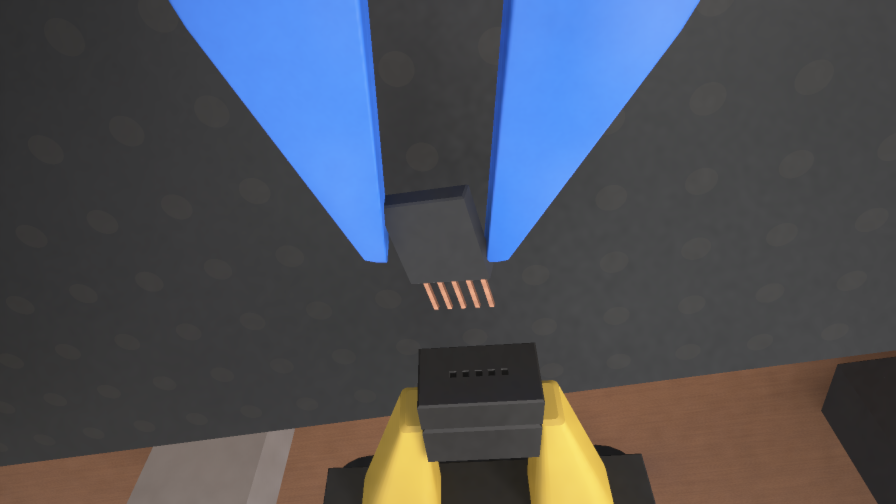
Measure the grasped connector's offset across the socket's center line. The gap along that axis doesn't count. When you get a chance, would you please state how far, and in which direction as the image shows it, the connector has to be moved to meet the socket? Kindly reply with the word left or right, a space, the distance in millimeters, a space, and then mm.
right 1.8 mm

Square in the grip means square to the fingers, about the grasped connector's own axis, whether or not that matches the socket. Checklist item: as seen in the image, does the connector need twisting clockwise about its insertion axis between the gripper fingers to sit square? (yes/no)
No

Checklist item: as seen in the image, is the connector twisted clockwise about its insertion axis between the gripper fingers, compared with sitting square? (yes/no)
Yes

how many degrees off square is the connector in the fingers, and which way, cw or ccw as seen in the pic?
14° cw

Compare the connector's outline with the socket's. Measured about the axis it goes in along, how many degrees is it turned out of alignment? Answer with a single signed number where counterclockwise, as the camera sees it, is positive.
-13 degrees

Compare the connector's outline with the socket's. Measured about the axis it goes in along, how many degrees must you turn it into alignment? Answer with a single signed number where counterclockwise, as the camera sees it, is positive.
+13 degrees

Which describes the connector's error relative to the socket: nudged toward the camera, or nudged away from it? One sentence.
It's nudged away from the camera.

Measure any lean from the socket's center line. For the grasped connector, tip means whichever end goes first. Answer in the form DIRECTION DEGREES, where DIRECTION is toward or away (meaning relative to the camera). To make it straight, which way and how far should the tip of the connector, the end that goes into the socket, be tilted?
away 6

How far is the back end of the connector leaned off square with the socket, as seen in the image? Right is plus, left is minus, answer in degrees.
-12°

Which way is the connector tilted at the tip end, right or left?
Right

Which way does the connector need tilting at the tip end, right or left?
Left
